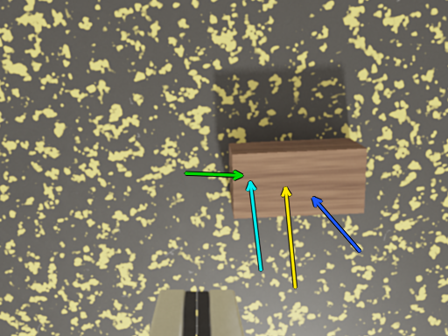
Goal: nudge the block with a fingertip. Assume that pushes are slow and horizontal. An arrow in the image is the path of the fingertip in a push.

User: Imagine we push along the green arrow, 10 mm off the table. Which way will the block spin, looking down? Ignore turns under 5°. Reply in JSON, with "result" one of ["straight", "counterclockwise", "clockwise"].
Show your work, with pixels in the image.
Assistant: The push goes from (186, 173) to (241, 175).
In the image, it goes mostly right.
The center of mass is at (294, 176).
The push's line passes through the center of mass.
Pushing right, through the center of mass, slides it with almost no turn.
Answer: {"result": "straight"}
